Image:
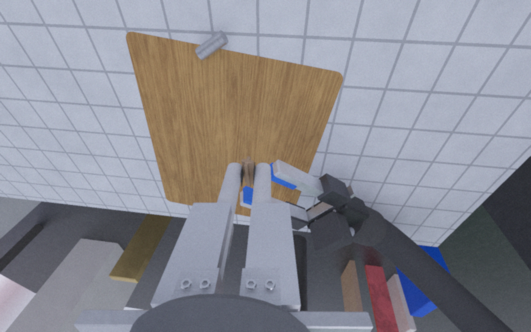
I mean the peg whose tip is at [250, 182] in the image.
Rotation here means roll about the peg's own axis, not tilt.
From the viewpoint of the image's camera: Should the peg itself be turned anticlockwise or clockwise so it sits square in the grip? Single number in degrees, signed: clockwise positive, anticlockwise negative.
-13

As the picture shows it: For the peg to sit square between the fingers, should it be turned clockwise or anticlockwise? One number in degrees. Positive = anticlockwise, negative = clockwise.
13
